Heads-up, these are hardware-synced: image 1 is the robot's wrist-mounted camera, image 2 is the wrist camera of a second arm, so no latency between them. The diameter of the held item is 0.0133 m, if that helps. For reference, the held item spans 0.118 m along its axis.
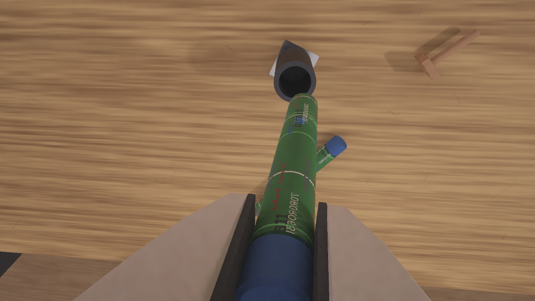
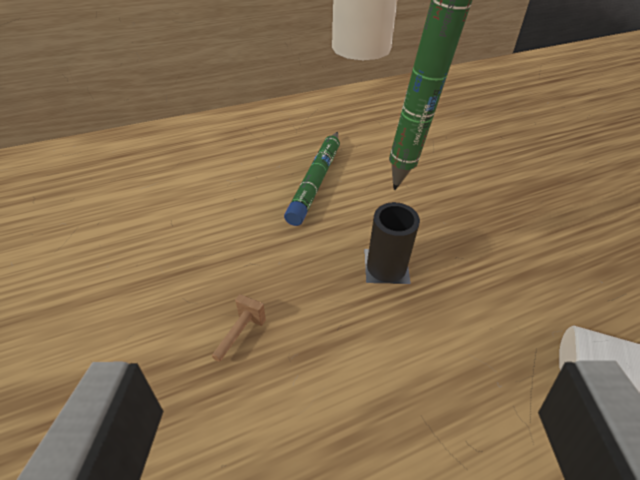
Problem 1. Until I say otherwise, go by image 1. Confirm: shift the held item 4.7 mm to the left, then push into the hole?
No. Swing the held item's back end 5° to the right, pivoting on its leading end. Then make that move, and slide it straight in.
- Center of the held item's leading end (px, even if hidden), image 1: [304, 95]
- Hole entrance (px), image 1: [294, 82]
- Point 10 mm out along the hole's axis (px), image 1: [295, 87]
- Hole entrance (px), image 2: [396, 218]
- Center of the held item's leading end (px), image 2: [394, 189]
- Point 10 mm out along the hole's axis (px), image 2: [399, 204]
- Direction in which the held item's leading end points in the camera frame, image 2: [-0.09, 0.67, 0.74]
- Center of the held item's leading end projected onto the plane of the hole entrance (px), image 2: [388, 220]
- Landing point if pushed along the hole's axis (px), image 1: [303, 83]
